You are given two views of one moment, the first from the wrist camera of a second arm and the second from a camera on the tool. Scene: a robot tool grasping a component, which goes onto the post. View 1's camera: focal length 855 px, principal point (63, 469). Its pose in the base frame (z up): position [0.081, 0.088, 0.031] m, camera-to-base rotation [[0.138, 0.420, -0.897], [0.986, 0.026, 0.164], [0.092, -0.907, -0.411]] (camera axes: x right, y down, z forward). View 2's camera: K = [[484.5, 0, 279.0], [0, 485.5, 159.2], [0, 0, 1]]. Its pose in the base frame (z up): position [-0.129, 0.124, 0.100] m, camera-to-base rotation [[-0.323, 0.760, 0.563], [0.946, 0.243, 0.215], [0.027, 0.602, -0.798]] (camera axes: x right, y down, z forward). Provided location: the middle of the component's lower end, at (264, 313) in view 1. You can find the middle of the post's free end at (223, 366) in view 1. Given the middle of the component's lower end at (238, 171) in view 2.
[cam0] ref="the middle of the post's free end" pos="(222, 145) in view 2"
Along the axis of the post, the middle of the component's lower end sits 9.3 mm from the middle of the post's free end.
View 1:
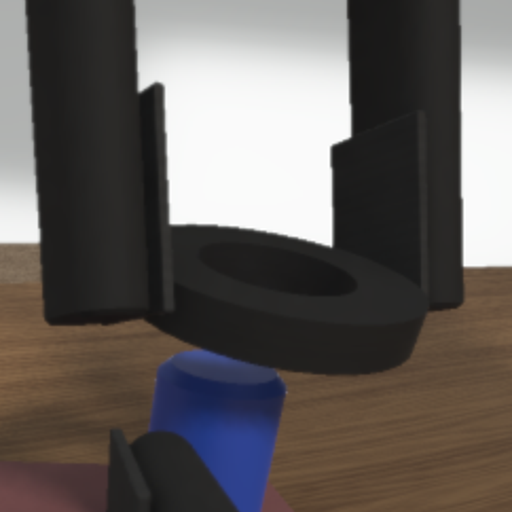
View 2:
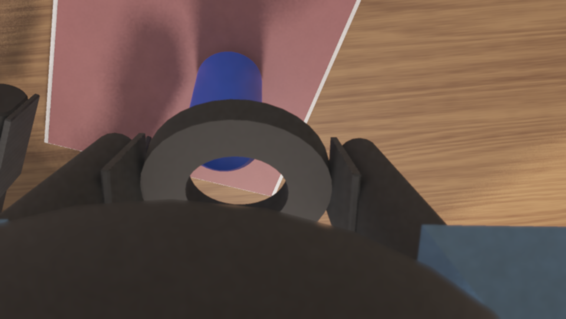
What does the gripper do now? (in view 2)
Swing the component's rear end 7° nearer to the camera, pivoting on its leading end. Move the component 5 mm to the left. Then guide it straight on.
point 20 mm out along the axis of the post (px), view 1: (245, 245)
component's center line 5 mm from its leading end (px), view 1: (272, 284)
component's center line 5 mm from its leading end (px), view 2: (237, 185)
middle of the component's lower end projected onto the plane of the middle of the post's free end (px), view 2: (239, 150)
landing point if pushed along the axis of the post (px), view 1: (253, 368)

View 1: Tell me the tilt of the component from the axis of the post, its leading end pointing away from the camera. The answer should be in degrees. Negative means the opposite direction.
5

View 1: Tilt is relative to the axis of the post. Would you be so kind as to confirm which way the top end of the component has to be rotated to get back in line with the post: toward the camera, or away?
Away
